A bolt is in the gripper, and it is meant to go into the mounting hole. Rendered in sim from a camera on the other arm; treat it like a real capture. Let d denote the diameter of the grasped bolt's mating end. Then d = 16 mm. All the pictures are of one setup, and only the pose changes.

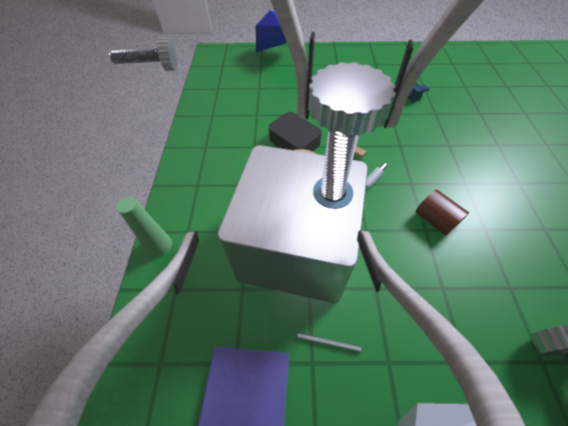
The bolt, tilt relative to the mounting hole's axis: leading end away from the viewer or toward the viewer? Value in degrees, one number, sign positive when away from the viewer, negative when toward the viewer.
-0.2
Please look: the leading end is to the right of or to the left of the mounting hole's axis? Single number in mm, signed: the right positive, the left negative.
-0.3
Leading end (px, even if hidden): x=332, y=190
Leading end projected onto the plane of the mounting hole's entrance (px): x=332, y=191

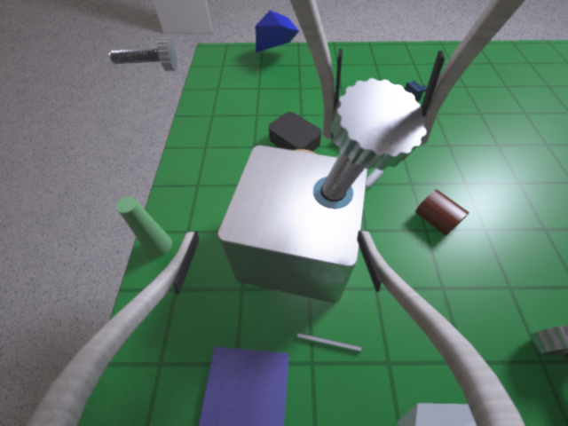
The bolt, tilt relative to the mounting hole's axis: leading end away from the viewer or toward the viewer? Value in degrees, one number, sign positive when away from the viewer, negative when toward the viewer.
+12.3
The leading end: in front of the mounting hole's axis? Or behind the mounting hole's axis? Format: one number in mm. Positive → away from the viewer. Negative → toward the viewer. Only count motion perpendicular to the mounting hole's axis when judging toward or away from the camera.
-0.4
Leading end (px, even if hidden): x=333, y=189
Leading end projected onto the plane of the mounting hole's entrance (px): x=333, y=191

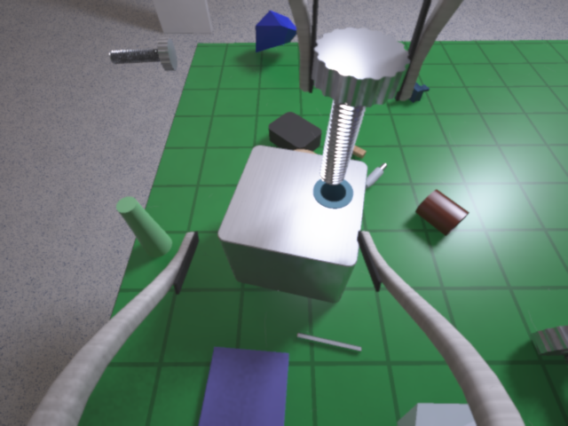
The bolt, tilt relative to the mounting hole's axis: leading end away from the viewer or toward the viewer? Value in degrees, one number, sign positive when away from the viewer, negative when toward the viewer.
0.0
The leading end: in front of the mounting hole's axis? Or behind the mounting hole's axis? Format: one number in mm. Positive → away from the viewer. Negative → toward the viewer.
-1.0
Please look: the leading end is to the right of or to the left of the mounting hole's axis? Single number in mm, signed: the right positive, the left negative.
-2.5
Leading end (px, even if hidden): x=332, y=175
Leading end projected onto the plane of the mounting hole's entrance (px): x=329, y=191

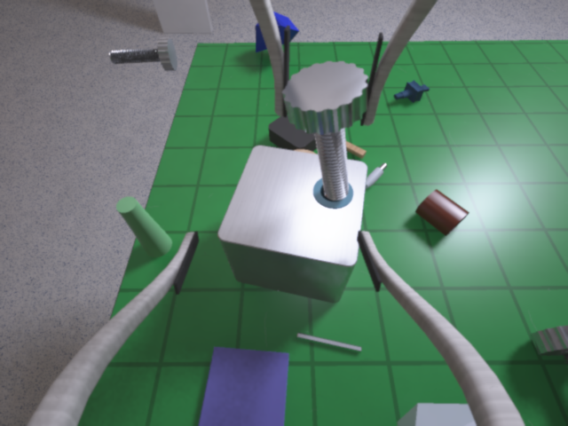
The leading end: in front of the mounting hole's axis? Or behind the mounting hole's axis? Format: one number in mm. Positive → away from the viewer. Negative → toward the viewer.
-1.6
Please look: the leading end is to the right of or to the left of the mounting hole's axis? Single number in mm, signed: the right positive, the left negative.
+2.2
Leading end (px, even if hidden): x=336, y=191
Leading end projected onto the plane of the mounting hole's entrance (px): x=336, y=193

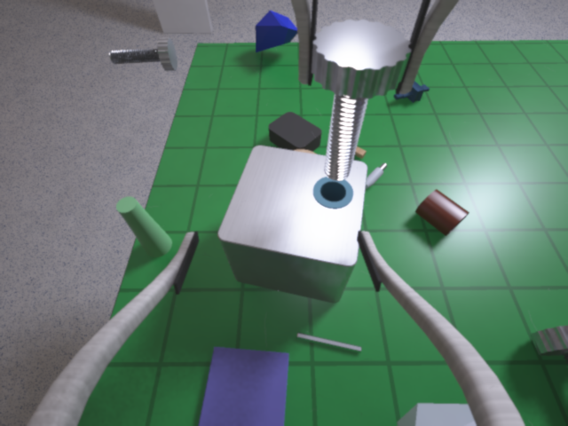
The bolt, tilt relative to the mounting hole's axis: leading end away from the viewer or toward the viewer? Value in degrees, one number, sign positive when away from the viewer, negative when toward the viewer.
0.0
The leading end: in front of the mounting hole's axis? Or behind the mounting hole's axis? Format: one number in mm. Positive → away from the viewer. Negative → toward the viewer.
0.0
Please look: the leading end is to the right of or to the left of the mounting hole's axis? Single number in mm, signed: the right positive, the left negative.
0.0
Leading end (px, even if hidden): x=336, y=171
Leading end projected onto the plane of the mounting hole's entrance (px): x=333, y=191

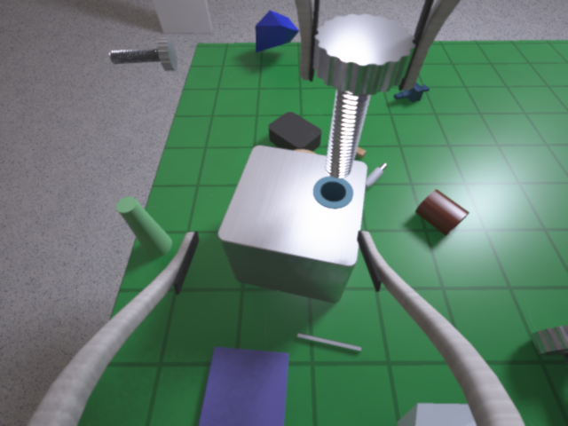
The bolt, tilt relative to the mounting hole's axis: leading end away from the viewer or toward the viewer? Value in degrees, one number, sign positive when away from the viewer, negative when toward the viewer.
+0.5
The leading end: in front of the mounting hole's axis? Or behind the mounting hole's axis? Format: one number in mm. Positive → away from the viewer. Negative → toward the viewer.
-0.1
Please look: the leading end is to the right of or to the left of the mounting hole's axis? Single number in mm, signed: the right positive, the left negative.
+0.4
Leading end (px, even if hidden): x=338, y=169
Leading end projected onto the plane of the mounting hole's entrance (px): x=333, y=191

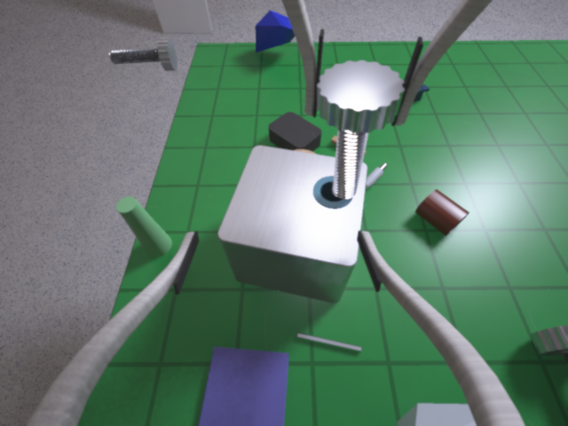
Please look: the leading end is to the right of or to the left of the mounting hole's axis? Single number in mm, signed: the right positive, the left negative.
+7.1
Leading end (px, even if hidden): x=344, y=190
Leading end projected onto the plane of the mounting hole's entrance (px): x=344, y=191

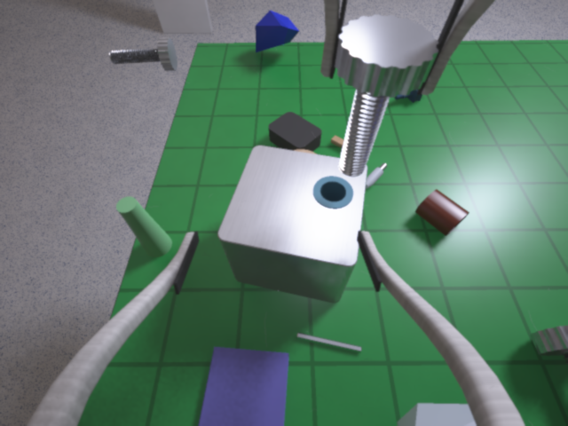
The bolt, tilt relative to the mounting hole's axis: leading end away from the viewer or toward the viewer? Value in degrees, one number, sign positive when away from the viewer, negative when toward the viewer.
+1.6
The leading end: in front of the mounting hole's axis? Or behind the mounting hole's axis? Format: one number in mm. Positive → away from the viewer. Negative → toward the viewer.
+4.1
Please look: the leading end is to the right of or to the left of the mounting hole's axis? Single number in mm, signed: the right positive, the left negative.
+7.9
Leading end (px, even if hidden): x=351, y=167
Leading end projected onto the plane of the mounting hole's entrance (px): x=346, y=189
